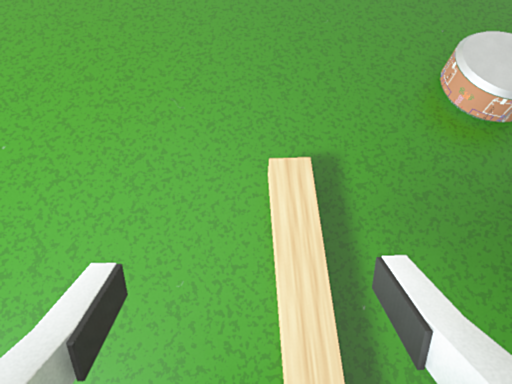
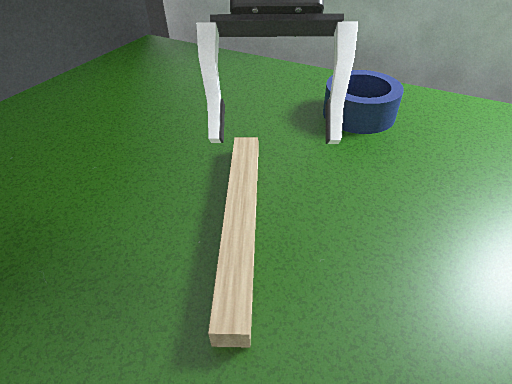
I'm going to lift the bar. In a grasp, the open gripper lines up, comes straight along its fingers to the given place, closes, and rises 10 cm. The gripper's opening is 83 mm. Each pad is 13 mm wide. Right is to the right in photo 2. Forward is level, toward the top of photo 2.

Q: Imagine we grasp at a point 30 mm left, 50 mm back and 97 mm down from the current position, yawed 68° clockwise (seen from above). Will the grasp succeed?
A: No
